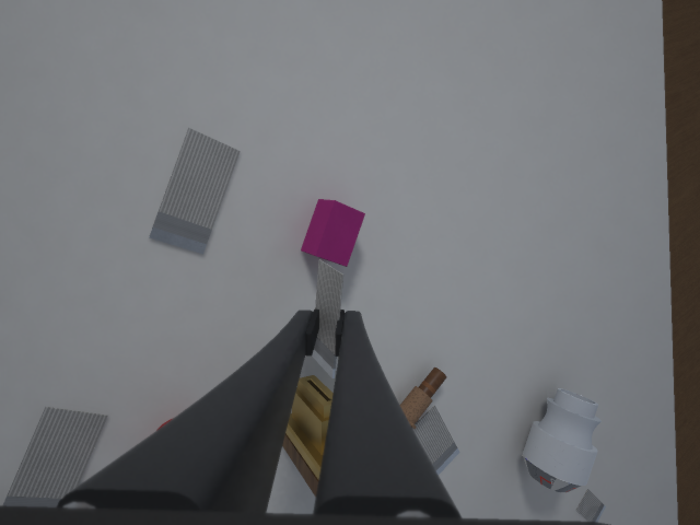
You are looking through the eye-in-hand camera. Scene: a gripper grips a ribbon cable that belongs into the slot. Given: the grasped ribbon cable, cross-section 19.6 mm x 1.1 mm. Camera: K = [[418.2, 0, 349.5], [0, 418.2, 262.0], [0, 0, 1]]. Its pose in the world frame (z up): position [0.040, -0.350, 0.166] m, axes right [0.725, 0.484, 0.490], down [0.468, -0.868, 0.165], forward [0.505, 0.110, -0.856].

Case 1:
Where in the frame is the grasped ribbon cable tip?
(322, 366)

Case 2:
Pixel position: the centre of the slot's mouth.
(318, 389)

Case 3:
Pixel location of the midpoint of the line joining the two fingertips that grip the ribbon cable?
(329, 319)

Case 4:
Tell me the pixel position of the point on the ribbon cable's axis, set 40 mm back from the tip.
(330, 271)

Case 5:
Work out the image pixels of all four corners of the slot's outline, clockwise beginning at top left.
(306, 379), (310, 379), (331, 399), (327, 400)

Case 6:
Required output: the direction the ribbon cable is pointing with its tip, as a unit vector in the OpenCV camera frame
[-0.09, 0.96, 0.26]

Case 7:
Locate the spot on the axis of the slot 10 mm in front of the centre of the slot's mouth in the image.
(318, 366)

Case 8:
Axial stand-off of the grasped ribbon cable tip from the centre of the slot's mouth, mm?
11.6 mm

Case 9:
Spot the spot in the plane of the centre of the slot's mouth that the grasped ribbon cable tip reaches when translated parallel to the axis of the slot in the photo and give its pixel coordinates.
(322, 392)

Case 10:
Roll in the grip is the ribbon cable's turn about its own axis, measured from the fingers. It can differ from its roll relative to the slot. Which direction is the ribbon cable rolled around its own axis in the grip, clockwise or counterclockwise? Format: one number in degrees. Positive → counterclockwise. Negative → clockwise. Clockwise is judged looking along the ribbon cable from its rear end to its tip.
31

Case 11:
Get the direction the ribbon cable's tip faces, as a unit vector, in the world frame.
[0.52, -0.85, -0.11]

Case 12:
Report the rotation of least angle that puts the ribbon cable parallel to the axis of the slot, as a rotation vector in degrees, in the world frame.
[-5, -3, 2]

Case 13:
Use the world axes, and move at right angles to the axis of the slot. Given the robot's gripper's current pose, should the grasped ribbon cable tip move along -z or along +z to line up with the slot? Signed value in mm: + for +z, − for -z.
-3.4

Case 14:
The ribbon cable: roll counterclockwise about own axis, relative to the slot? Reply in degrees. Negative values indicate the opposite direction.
0

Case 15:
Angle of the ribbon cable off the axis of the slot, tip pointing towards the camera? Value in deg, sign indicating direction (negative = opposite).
-5

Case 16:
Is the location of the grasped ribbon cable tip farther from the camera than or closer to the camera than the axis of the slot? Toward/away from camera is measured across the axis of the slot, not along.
Closer

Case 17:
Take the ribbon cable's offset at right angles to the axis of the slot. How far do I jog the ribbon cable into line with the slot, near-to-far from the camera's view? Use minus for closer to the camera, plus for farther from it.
+3.1 mm

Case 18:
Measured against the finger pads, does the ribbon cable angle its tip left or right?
Left
